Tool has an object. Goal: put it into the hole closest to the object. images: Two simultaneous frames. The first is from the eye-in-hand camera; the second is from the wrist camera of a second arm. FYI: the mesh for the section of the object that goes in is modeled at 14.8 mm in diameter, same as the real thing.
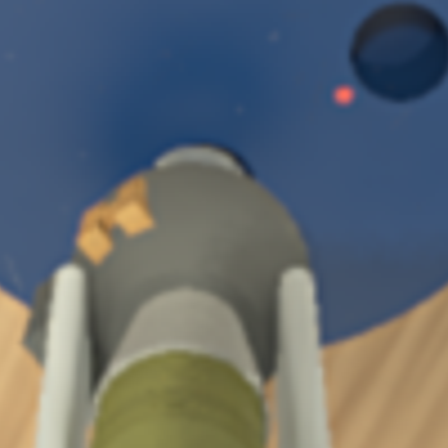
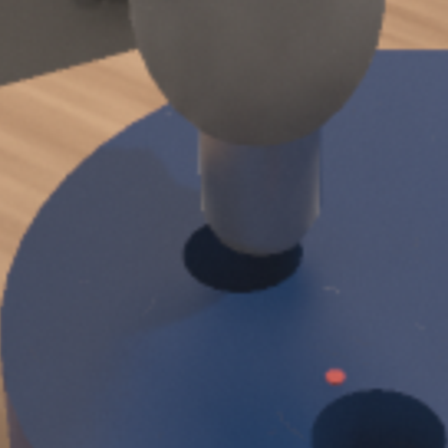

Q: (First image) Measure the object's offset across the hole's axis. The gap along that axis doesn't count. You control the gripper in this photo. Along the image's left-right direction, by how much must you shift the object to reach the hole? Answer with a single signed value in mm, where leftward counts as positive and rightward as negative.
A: -1.3 mm
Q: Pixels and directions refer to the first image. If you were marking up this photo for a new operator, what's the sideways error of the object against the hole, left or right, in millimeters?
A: Left, 1.3 mm
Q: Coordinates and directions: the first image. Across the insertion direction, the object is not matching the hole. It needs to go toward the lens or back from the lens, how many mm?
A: Back from the lens, 2.2 mm.
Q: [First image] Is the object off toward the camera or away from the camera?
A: toward the camera
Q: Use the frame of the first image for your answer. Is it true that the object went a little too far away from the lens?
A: No
